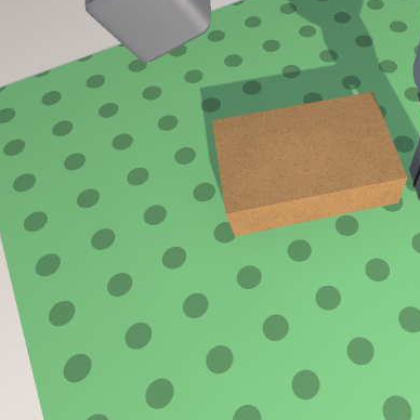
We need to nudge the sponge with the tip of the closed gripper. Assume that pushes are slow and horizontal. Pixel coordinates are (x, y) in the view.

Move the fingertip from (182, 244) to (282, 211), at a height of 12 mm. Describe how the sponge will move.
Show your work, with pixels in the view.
In the view, it goes mostly right.
The center of mass is at (306, 162).
The push's line passes below the center of mass.
Pushing right, below the center of mass, turns it counterclockwise.
Answer: It slides, and turns counterclockwise by about 15° (seen from above).
